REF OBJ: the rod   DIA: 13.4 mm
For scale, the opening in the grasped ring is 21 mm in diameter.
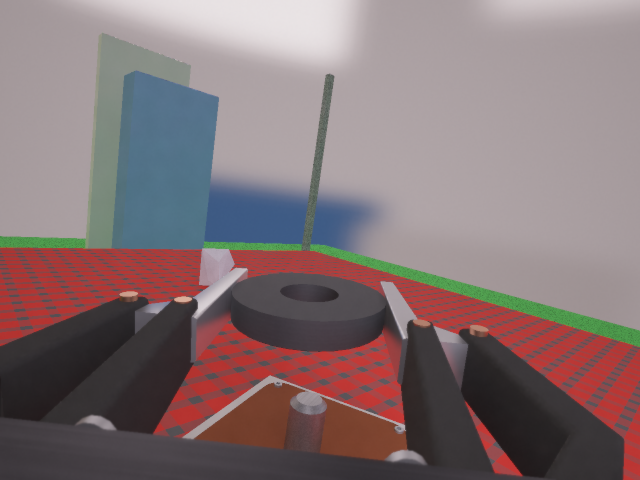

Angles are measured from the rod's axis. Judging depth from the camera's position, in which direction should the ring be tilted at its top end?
Away from the camera's position
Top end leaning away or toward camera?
toward
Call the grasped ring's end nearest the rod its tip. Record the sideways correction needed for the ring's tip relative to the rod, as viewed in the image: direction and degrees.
Left, 3°
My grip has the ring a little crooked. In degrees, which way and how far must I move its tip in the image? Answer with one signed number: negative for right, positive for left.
3°
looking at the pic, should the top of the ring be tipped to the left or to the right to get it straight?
right
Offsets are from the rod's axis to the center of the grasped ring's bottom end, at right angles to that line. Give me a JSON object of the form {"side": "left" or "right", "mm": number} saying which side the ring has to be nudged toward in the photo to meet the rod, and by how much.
{"side": "right", "mm": 4.9}
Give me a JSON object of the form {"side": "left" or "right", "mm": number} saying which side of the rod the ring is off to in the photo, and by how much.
{"side": "left", "mm": 4.9}
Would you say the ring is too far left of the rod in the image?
Yes
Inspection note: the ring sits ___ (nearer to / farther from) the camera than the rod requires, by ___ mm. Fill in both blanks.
Farther from, 4.7 mm
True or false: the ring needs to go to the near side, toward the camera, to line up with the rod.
True
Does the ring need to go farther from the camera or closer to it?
Closer to the camera, by 4.7 mm.
